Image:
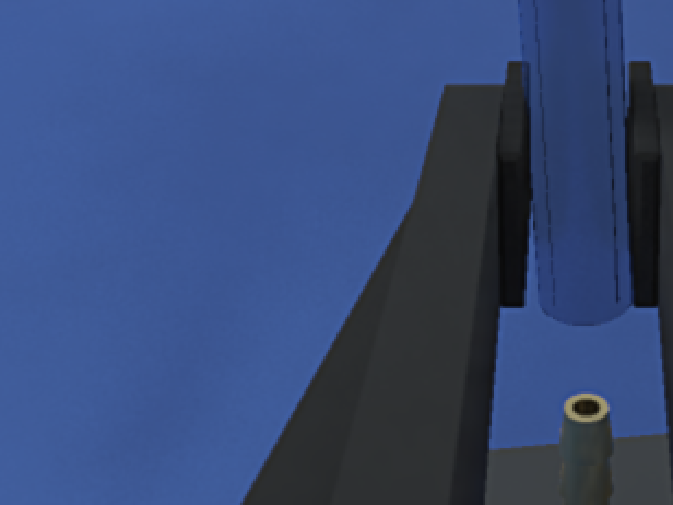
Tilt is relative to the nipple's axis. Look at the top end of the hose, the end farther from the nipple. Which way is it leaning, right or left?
Left

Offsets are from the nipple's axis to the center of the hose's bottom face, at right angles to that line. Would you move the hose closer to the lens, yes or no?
No

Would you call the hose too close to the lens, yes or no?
Yes
